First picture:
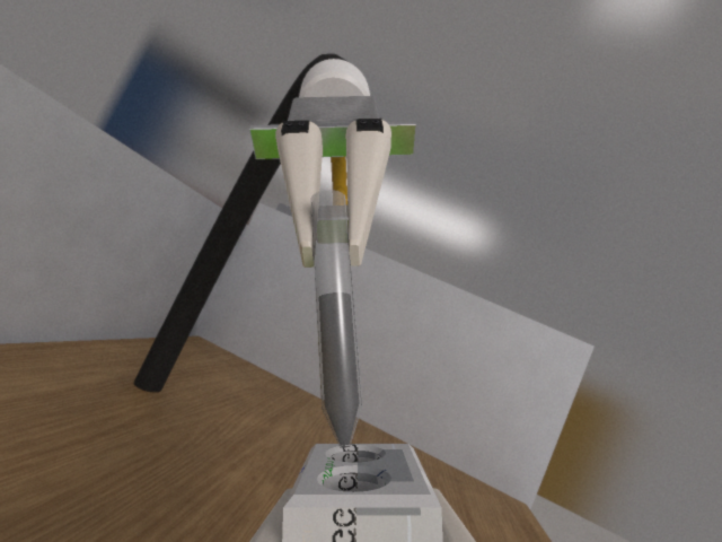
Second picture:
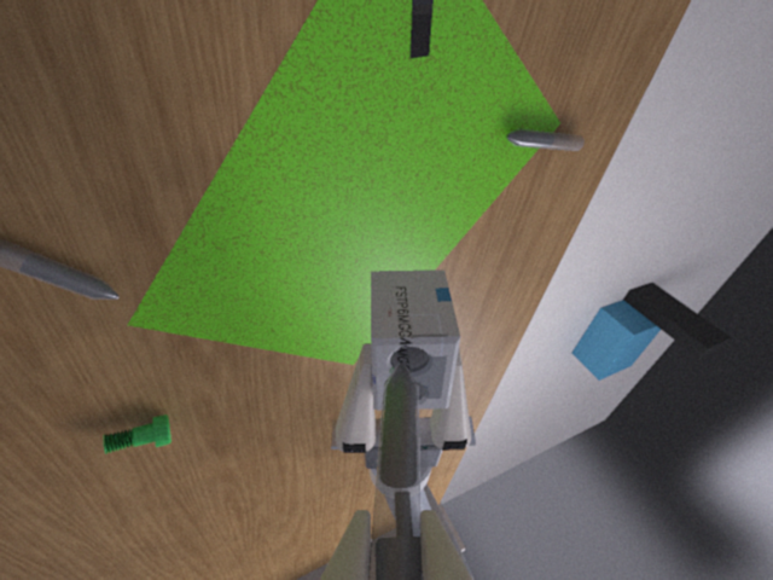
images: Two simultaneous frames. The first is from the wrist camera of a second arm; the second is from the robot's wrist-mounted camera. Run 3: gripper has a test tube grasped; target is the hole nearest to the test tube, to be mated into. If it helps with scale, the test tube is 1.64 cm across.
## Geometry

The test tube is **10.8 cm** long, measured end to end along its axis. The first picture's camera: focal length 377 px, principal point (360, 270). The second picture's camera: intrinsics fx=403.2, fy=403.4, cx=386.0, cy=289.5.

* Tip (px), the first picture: (344, 446)
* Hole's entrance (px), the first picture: (355, 452)
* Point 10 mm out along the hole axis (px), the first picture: (355, 425)
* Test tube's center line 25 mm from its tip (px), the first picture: (340, 380)
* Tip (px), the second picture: (401, 366)
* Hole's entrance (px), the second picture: (409, 362)
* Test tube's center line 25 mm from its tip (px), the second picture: (400, 404)
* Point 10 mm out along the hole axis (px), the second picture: (411, 378)
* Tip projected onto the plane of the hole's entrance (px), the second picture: (401, 362)
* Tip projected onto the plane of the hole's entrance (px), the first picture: (344, 452)
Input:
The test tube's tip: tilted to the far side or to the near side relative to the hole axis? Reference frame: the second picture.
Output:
Far side
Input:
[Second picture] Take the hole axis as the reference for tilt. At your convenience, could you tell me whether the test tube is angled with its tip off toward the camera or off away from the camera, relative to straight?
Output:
Away
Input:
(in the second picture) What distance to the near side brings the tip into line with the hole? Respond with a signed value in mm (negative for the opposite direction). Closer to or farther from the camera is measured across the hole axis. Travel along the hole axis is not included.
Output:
-0.5
